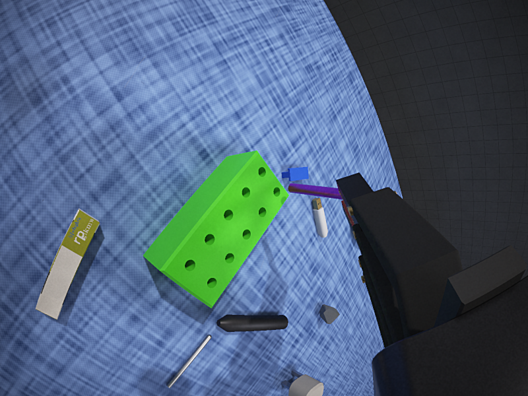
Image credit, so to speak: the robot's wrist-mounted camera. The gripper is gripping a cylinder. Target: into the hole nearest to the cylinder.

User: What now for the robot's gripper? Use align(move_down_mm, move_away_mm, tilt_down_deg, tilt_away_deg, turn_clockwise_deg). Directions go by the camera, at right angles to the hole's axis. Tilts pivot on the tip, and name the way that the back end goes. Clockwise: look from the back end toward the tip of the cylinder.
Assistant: align(3.1, -4.1, -6, -4, 0)
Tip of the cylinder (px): [291, 187]
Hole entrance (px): [276, 191]
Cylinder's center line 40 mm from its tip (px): [336, 193]
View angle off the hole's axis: 44°
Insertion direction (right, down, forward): [-0.65, -0.02, 0.76]
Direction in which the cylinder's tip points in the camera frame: [-0.70, -0.12, 0.70]
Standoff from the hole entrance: 12.0 mm
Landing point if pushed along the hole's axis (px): [280, 188]
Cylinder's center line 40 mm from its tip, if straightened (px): [334, 187]
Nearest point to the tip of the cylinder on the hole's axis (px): [287, 191]
